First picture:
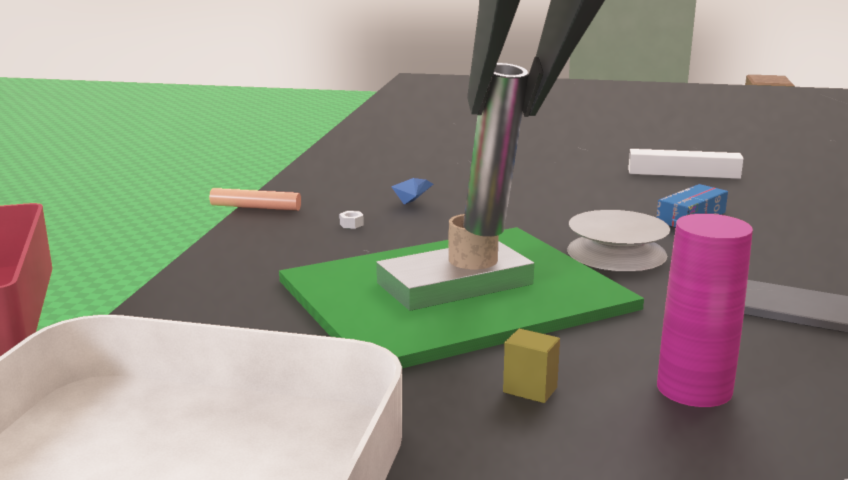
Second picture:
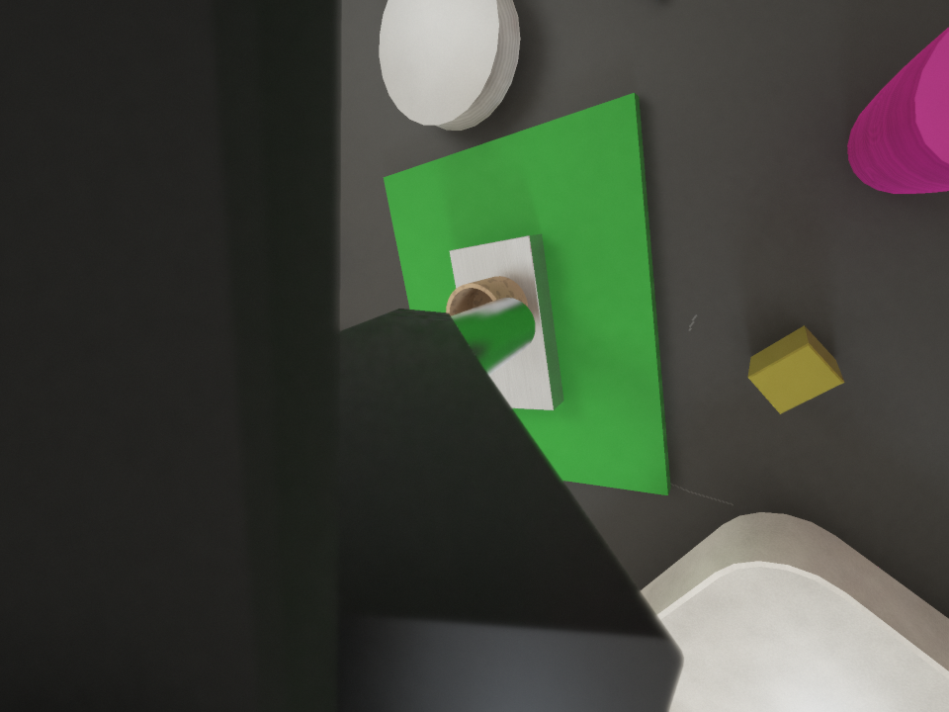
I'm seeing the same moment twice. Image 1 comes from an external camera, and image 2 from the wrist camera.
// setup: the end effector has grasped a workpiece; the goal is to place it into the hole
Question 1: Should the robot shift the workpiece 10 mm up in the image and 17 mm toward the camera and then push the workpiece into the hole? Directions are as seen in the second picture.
No. That move goes the wrong way. Tilt the workpiece's tail end 9° away from the camera, pivoting on its tip. Move the workpiece 10 mm up in the image and 17 mm away from the camera. Then push it straight in.
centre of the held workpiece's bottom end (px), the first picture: [483, 226]
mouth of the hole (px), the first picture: [473, 221]
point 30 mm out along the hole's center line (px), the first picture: [474, 175]
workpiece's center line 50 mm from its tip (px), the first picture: [494, 149]
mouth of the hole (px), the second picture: [473, 317]
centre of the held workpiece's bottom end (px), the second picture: [507, 326]
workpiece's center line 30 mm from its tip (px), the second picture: [481, 340]
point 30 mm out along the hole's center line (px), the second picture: [433, 332]
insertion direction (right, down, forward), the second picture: [0.53, -0.27, 0.80]
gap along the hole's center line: 4 mm
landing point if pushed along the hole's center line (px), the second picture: [511, 324]
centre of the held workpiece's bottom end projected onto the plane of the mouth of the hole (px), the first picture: [483, 232]
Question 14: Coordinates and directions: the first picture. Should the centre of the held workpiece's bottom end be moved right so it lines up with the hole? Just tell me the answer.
no
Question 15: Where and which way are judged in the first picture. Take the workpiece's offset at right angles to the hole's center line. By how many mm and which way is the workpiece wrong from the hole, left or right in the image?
6 mm right
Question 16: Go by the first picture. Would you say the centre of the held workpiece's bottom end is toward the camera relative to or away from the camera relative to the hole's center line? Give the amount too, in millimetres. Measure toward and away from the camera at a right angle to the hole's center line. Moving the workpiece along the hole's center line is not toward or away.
toward, 19 mm
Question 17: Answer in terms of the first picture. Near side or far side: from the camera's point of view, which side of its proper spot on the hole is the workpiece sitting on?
Near side
